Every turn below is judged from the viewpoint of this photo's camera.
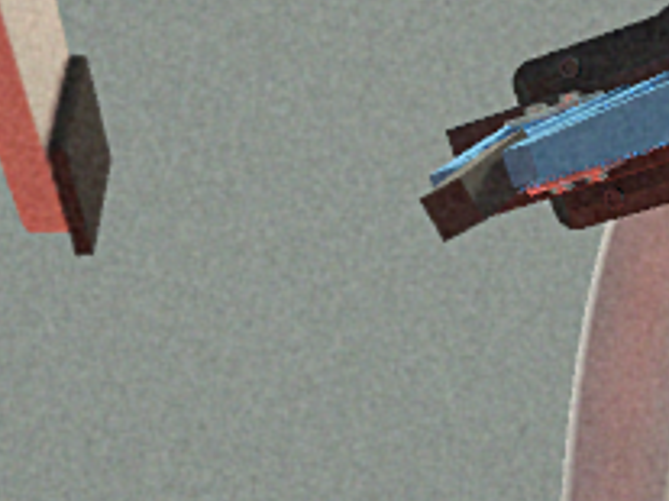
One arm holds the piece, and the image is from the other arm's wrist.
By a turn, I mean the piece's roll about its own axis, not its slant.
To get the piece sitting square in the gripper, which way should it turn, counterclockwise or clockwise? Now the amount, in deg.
Clockwise, 10°
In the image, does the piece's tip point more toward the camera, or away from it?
Toward
